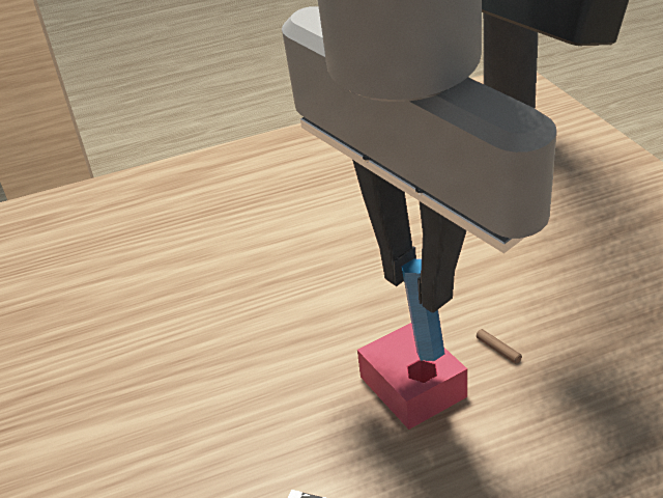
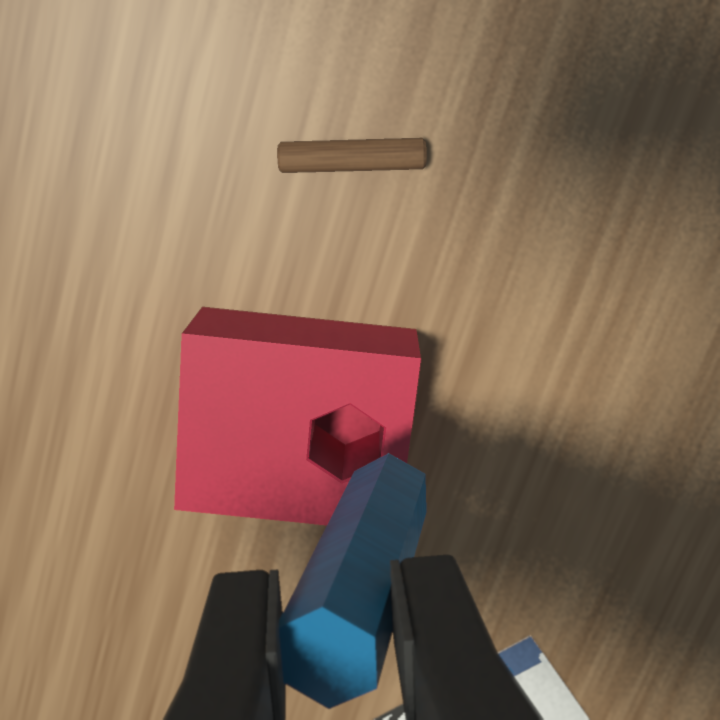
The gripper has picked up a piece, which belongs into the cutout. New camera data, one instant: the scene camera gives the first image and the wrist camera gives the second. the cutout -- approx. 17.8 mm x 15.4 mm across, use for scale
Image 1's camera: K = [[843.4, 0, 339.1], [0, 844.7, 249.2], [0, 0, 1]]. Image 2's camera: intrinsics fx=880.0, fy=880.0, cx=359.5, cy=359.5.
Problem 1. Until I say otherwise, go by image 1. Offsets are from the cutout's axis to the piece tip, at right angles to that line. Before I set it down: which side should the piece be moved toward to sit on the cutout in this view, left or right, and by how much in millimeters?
Left, 5.1 millimeters
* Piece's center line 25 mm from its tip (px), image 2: (365, 555)

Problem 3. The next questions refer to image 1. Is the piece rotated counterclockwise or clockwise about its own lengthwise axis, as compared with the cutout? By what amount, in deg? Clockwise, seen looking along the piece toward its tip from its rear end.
9° counterclockwise
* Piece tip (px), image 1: (430, 353)
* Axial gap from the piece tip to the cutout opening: 20.6 mm
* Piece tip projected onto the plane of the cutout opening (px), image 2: (388, 448)
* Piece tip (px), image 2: (390, 491)
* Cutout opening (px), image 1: (422, 370)

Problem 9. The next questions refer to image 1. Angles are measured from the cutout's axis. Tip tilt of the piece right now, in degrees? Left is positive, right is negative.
-5°

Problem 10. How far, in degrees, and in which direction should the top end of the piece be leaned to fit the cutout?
5° to the right
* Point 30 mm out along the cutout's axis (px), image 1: (419, 330)
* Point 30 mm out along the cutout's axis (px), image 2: (340, 509)
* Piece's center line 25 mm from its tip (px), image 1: (424, 313)
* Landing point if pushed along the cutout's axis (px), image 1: (432, 380)
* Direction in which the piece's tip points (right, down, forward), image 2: [0.19, -0.28, 0.94]

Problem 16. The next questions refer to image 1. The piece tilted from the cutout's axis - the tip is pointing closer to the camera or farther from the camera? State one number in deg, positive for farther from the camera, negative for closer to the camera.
-9

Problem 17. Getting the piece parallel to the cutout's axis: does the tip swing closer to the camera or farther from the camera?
Farther

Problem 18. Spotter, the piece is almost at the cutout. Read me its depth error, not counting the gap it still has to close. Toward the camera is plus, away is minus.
+7.7 mm

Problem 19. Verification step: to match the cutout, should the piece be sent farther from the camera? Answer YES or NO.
YES
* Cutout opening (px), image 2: (346, 444)
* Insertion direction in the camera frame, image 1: [0.10, 0.80, 0.60]

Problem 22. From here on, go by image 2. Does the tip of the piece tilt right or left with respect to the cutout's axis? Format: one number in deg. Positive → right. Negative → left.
10

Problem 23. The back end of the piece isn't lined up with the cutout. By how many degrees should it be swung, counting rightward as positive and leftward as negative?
+10°
